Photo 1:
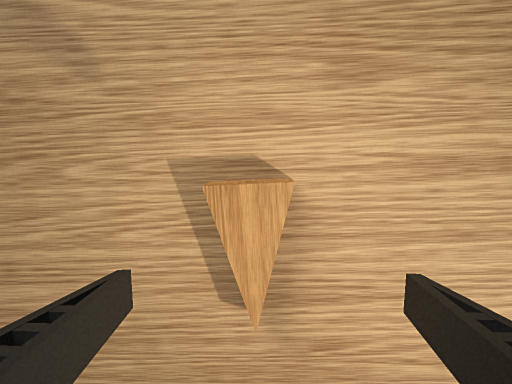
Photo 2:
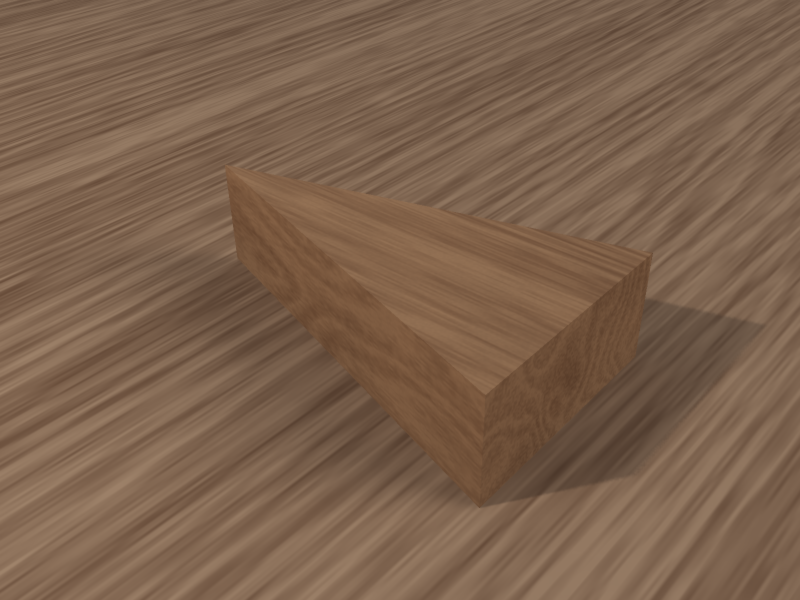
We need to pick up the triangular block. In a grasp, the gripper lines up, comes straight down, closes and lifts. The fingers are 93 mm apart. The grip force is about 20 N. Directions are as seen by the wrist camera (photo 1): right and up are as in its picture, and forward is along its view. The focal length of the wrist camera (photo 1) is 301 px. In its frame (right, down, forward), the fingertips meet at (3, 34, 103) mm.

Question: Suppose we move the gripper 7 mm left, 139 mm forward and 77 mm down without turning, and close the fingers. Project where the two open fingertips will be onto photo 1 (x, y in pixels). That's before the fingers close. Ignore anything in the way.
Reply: (194, 328) and (310, 331)

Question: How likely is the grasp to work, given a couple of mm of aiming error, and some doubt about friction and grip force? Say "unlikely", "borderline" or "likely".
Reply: borderline
